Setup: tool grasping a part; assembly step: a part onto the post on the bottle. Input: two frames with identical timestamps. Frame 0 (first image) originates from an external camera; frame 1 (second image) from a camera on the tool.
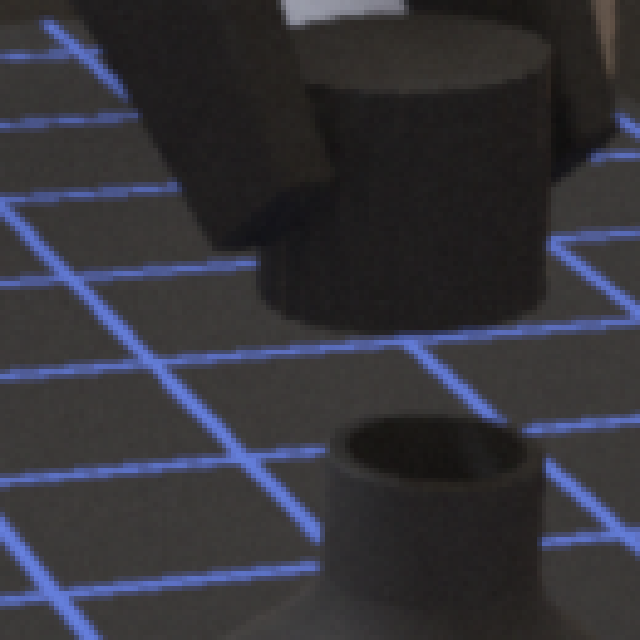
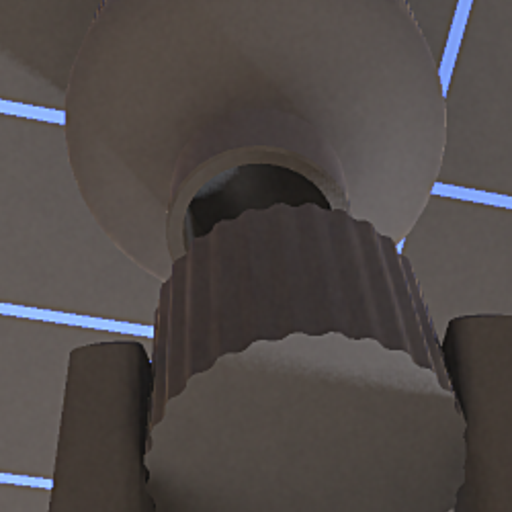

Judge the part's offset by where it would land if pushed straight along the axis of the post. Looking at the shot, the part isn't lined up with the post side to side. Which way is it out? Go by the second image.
Right
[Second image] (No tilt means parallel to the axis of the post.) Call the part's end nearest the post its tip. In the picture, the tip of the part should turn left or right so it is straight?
right
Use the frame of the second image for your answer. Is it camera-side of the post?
No.
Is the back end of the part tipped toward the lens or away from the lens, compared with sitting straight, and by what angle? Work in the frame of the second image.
Away from the lens, 2°
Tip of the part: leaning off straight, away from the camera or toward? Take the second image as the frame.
Toward
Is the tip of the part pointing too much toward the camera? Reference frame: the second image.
Yes
